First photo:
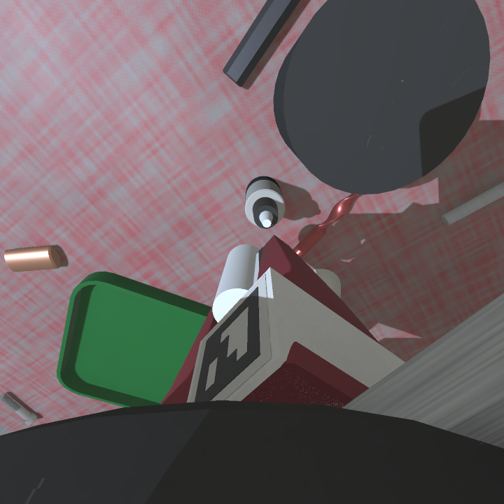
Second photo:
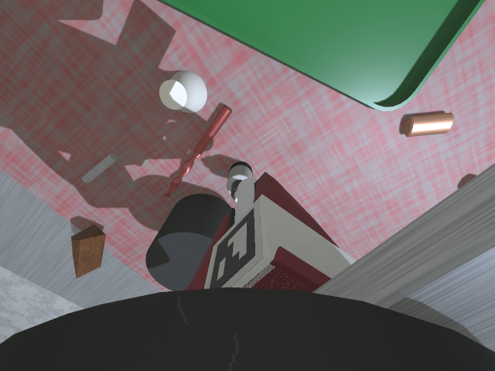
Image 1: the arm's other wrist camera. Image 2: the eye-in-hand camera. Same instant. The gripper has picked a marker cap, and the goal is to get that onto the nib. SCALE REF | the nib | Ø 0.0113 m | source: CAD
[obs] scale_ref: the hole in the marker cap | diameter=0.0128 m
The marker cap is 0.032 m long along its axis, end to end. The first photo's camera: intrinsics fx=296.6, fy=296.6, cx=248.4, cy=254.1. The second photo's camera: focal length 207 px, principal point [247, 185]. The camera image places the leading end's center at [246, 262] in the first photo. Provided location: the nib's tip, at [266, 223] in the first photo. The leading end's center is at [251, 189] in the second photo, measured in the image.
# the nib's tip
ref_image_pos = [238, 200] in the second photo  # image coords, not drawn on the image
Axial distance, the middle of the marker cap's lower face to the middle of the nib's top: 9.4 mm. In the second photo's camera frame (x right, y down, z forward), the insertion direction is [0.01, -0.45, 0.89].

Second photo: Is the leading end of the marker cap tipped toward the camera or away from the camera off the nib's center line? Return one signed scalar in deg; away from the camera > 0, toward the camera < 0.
-2
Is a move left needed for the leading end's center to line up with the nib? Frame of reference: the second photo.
Yes
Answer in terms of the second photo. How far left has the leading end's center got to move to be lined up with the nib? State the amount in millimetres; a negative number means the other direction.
7
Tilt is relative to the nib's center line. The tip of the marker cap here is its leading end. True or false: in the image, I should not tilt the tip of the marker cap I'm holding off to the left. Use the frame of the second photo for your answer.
True
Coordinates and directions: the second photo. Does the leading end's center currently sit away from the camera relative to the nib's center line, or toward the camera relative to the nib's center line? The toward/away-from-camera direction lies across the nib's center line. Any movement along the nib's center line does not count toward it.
Toward
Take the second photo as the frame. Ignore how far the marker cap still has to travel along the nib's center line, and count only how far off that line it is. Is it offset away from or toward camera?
Toward
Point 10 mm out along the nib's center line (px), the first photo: [267, 233]
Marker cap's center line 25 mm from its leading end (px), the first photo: [240, 297]
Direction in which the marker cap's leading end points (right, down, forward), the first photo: [0.07, -0.41, 0.91]
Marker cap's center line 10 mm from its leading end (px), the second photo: [252, 199]
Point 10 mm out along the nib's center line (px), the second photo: [237, 209]
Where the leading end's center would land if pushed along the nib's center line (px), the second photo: [250, 182]
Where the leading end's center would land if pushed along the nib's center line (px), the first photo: [247, 251]
